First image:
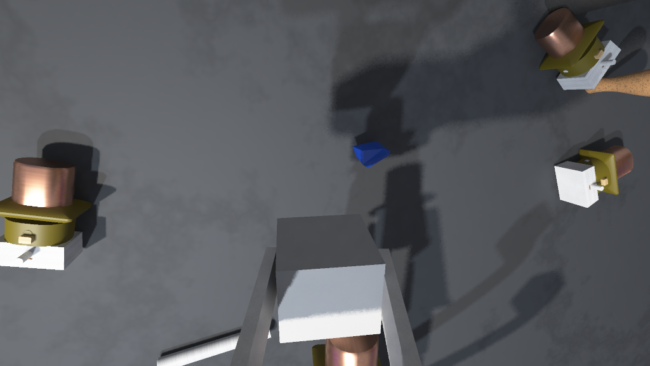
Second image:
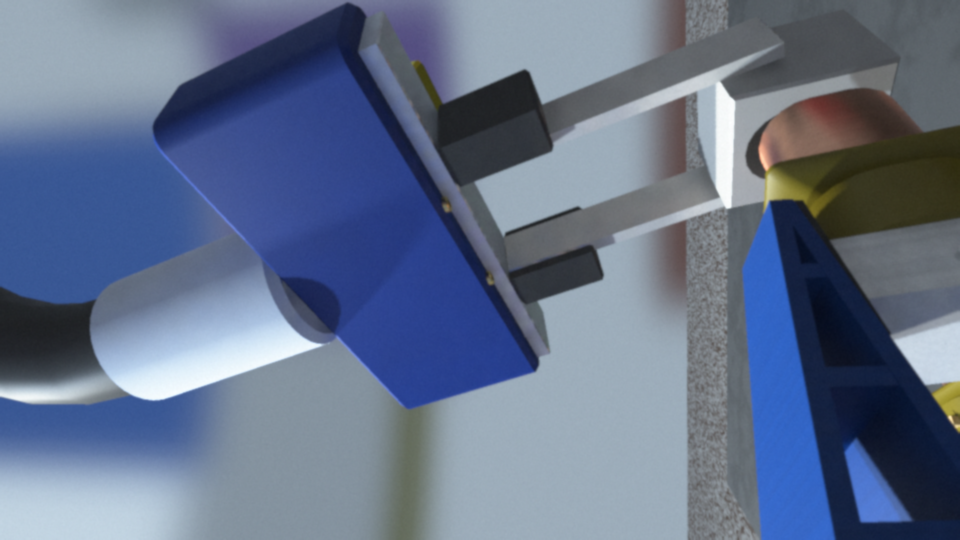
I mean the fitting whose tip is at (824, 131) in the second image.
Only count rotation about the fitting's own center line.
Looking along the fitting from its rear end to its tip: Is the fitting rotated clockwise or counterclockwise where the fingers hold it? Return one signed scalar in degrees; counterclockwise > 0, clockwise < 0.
15
